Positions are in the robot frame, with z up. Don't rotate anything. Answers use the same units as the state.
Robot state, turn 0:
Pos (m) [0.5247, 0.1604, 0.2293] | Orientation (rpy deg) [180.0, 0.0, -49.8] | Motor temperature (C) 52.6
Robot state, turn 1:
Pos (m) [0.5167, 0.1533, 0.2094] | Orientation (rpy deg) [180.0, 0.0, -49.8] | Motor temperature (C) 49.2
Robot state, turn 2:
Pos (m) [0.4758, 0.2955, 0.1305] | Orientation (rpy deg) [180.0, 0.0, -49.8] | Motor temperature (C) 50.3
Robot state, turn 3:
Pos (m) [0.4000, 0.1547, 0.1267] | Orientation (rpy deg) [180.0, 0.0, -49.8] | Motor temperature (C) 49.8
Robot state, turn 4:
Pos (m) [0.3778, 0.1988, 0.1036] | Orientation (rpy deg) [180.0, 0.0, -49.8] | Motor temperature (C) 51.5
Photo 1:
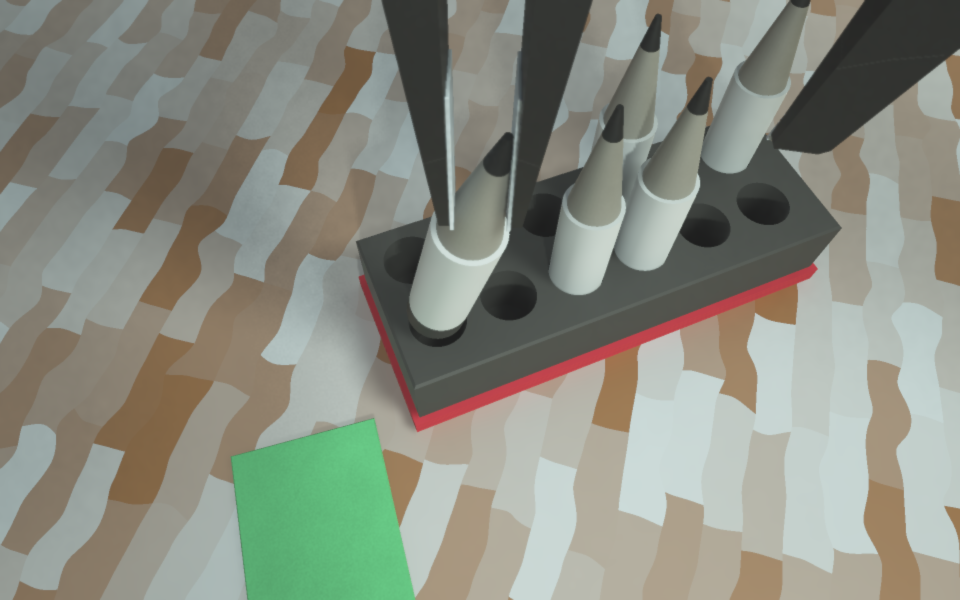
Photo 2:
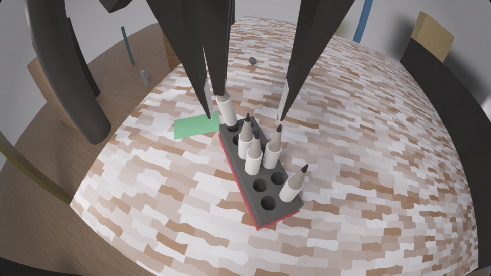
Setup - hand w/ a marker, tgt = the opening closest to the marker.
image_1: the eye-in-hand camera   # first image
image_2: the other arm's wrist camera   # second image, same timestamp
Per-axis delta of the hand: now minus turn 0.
[-0.1469, 0.0384, -0.1257]
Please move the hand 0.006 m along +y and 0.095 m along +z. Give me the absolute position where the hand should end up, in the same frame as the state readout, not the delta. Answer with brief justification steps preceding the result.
Now at [0.3778, 0.1988, 0.1036]
Move by [0.0000, 0.0060, 0.0950]
x: 0.3778 + 0.0000 = 0.3778
y: 0.1988 + 0.0060 = 0.2048
z: 0.1036 + 0.0950 = 0.1986
So: [0.3778, 0.2048, 0.1986]
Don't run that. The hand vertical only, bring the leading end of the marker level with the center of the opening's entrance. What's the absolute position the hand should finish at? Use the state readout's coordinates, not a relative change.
[0.3778, 0.1988, 0.0953]
